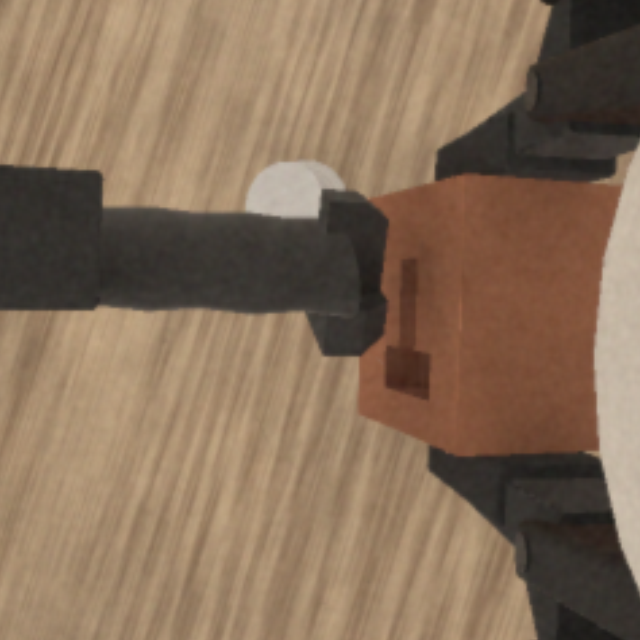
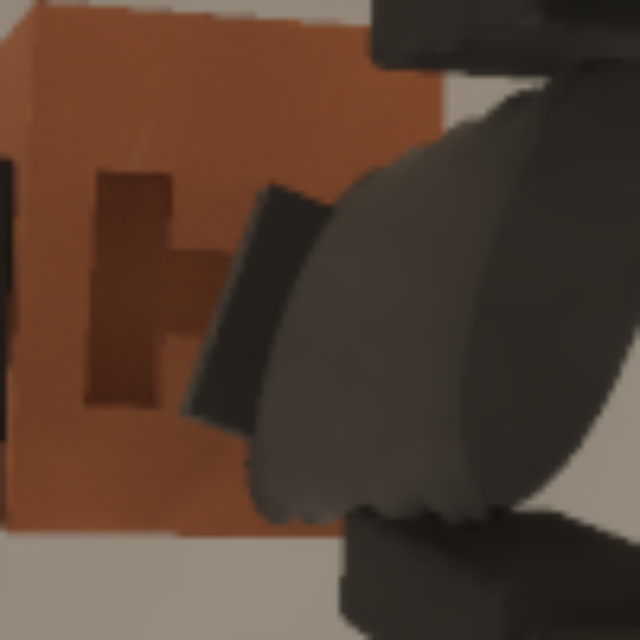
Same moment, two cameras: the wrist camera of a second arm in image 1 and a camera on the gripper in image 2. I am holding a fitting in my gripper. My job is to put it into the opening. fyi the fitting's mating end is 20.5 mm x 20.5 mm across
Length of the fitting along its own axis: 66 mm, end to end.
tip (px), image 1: (378, 266)
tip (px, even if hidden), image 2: (317, 346)
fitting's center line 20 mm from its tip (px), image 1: (241, 259)
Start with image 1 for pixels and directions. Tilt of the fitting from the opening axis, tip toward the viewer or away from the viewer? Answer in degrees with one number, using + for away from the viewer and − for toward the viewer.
-4.3
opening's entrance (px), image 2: (206, 292)
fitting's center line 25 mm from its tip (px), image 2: (393, 325)
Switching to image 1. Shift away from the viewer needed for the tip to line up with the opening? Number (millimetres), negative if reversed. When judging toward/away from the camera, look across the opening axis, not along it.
4.5
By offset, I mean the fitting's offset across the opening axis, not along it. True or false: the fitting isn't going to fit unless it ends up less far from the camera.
False
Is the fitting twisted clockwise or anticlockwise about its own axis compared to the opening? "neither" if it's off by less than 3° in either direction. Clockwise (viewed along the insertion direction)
clockwise
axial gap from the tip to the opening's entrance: 6.3 mm
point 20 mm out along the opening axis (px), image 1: (278, 324)
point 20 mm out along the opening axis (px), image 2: (250, 289)
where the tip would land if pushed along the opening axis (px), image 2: (302, 346)
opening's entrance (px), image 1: (407, 326)
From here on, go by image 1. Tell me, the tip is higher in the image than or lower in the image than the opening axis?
higher
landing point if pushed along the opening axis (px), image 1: (418, 267)
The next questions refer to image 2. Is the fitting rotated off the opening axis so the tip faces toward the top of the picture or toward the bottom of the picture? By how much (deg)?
4.2° down
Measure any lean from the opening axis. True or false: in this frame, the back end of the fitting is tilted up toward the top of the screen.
True
